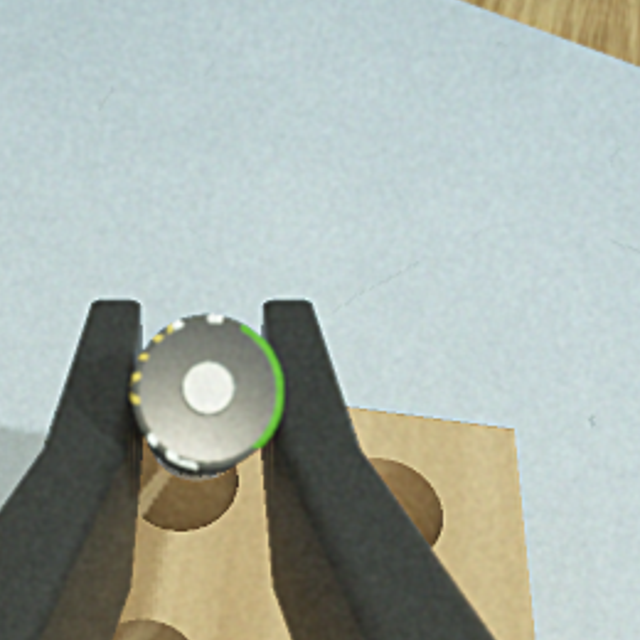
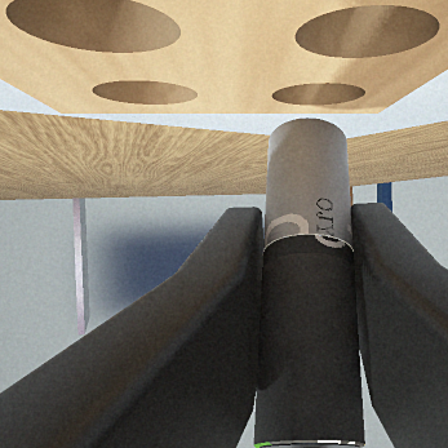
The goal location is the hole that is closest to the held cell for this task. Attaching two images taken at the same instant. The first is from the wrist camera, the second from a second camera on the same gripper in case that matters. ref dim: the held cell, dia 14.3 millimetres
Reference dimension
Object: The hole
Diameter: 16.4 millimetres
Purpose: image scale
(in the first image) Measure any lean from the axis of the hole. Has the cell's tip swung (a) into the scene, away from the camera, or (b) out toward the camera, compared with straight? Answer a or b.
a

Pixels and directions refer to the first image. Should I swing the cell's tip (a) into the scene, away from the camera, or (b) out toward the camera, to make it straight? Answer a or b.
b

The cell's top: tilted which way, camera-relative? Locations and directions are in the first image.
Toward the camera.

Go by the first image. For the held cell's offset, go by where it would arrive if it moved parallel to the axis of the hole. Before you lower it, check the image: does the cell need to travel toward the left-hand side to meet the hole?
Yes

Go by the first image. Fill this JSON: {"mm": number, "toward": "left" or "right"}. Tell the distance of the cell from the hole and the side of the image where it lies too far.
{"mm": 2.2, "toward": "right"}

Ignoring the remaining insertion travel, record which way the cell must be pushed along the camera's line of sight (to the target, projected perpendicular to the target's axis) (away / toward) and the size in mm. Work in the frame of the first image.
Toward, 3.0 mm

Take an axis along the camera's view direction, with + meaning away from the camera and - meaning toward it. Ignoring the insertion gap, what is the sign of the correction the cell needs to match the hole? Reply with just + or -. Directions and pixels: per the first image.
-
